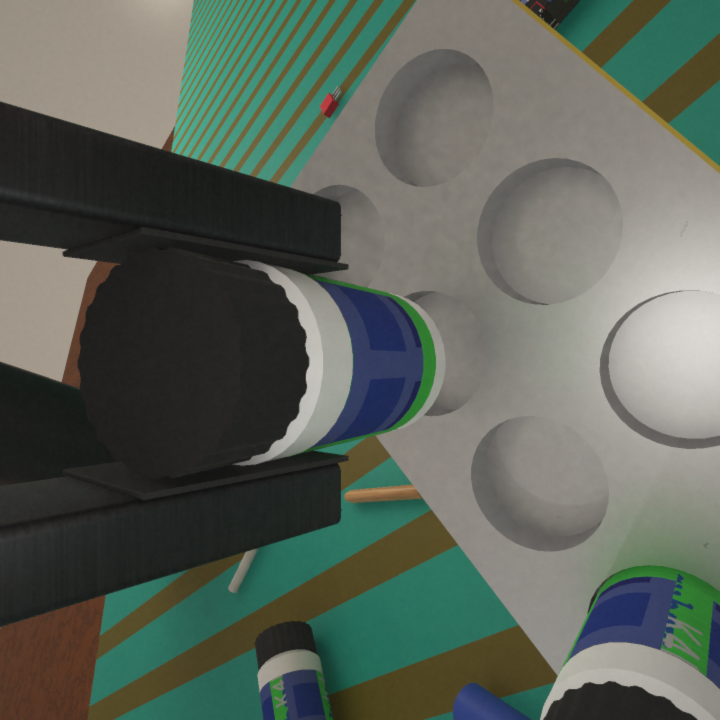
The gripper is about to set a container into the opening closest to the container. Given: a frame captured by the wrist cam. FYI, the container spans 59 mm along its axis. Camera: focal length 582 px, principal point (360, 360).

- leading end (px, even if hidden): (384, 362)
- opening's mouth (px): (426, 354)
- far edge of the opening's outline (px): (374, 363)
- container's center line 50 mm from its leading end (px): (208, 362)
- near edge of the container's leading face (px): (438, 353)
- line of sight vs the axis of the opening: 27°
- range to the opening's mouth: 13.3 cm
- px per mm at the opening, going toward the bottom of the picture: 4.4
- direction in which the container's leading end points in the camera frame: [0.48, 0.00, 0.88]
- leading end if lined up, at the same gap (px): (384, 361)
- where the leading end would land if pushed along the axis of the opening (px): (426, 354)

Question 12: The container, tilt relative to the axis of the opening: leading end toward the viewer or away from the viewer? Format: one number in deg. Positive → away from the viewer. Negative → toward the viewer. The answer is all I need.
6

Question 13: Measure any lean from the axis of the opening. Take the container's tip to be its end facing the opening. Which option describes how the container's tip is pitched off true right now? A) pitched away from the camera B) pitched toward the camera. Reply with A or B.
A

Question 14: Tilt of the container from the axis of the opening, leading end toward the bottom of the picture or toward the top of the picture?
down

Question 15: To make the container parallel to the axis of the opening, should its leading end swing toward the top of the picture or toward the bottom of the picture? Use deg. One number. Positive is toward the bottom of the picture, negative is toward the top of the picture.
-4
